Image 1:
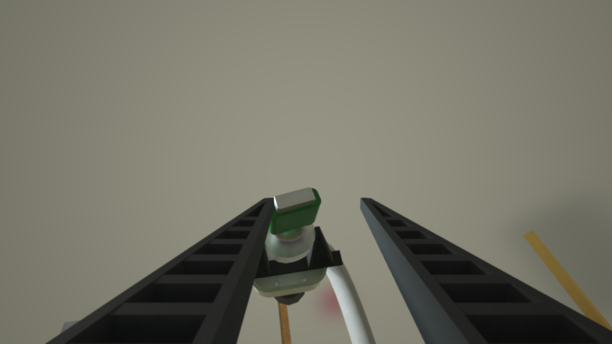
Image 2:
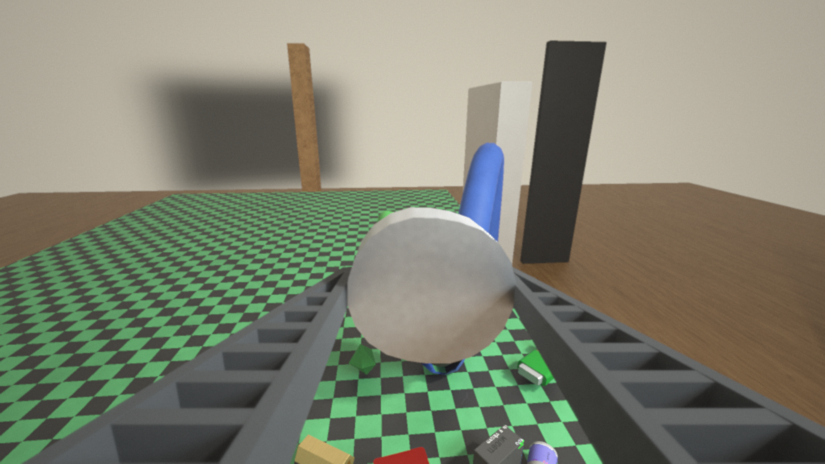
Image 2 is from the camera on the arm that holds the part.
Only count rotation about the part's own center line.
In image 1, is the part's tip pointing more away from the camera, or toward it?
Toward
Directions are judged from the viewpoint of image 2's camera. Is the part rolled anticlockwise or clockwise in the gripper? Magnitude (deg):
11° clockwise
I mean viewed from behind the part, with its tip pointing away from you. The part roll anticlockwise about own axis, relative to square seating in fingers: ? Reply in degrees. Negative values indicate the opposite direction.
-11
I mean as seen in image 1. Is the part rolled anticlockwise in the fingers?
Yes
